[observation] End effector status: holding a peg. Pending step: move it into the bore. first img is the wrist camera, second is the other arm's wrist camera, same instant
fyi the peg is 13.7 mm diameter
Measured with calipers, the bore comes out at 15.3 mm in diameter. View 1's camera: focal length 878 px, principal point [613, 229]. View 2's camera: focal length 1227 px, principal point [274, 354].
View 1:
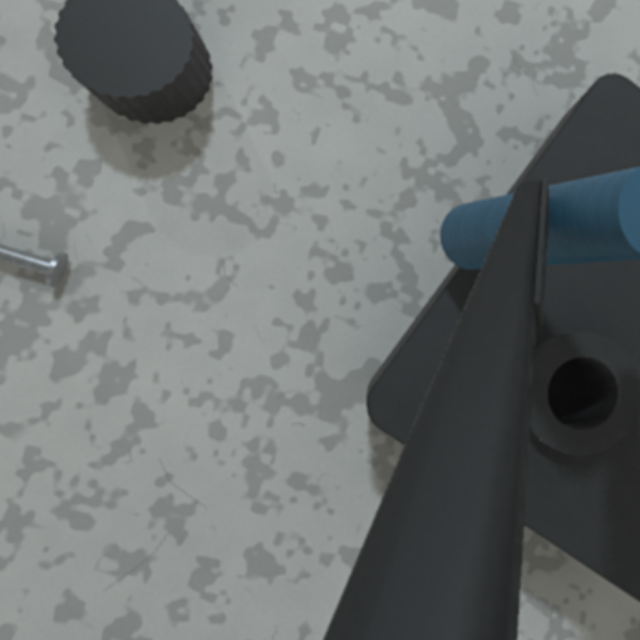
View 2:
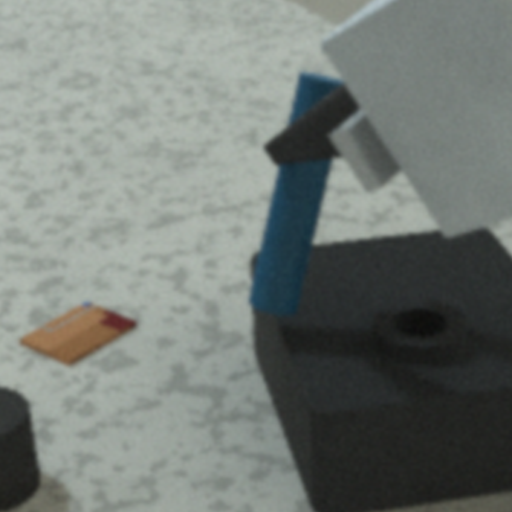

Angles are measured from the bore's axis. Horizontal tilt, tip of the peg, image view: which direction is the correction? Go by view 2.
Right
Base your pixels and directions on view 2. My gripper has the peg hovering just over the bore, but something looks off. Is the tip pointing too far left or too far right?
Too far left.
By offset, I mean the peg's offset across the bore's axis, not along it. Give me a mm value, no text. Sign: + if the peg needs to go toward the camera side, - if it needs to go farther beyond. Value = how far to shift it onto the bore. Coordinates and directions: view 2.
2.7
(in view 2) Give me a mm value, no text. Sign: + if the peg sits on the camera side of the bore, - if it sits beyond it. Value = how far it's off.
-2.7
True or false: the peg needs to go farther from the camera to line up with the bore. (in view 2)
False
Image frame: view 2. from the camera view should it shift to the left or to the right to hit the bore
to the right
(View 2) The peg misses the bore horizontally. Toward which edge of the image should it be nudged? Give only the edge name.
right
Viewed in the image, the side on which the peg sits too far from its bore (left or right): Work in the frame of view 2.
Left
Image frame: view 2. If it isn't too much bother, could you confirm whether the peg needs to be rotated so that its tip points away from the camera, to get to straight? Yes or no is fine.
Yes
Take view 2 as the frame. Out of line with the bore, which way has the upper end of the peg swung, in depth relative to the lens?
Away from the lens
